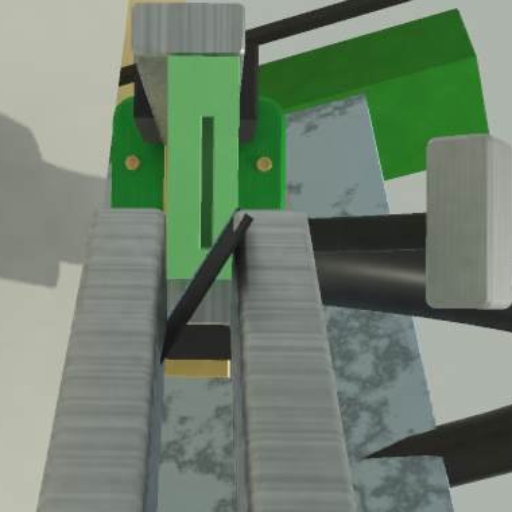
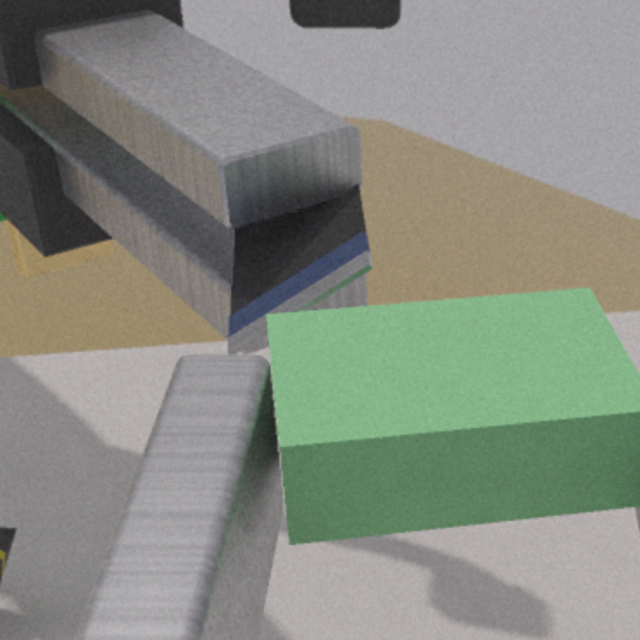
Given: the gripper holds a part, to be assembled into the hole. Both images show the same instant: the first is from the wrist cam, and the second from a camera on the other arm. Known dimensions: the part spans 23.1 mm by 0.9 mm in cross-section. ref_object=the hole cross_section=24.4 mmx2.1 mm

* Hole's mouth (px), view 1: (207, 183)
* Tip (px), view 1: (203, 264)
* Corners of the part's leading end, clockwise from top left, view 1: (236, 207), (240, 210), (170, 319), (166, 317)
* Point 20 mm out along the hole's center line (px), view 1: (205, 189)
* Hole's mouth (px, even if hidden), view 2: (411, 341)
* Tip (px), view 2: (299, 311)
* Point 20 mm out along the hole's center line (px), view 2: (391, 272)
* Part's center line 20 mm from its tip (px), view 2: (295, 244)
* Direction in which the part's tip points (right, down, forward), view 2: [0.13, 0.57, -0.81]
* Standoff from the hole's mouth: 11.3 mm
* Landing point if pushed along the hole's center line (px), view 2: (305, 353)
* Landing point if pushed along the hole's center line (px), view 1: (204, 255)
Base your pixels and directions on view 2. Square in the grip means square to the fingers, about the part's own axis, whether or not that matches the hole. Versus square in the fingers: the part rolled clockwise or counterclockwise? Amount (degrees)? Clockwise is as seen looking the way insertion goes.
Clockwise, 32 degrees
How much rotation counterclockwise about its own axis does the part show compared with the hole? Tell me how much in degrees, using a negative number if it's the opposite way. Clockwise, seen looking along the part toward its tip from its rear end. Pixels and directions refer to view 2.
-32
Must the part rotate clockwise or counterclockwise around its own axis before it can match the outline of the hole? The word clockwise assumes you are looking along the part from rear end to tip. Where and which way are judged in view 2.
Counterclockwise
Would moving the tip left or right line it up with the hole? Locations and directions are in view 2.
Right
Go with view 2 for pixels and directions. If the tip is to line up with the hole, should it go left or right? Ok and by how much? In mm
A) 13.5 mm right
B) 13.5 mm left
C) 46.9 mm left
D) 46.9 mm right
A
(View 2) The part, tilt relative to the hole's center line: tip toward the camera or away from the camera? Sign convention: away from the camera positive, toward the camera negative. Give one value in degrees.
1
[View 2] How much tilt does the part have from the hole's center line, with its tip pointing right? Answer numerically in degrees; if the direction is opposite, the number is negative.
-3
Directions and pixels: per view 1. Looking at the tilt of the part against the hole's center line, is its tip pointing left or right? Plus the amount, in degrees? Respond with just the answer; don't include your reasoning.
Left, 1 degree
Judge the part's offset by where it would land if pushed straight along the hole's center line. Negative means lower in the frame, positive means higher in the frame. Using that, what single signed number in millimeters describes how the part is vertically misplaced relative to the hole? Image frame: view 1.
-13.5 mm
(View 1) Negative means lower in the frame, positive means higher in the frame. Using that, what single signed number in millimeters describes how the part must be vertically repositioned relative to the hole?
+13.5 mm
